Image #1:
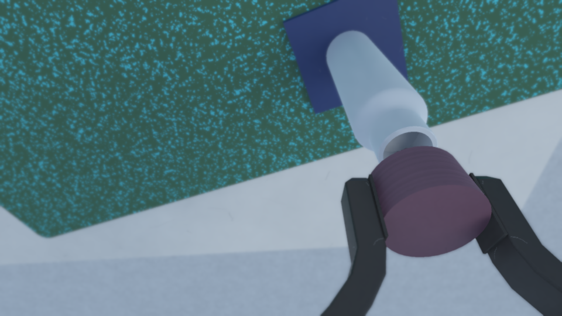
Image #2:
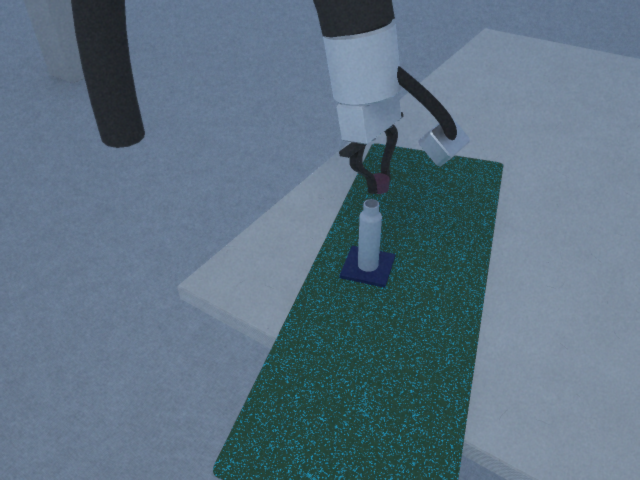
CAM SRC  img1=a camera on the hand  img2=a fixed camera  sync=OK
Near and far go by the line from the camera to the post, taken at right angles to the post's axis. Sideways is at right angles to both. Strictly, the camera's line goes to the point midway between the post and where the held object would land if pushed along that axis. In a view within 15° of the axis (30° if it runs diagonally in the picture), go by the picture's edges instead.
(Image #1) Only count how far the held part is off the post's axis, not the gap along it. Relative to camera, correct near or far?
Far
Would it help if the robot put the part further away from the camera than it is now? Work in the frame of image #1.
Yes
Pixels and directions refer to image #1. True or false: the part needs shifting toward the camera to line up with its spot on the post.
False
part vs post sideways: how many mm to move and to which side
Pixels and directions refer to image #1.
3.1 mm, right
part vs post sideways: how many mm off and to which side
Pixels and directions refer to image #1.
3.1 mm, left
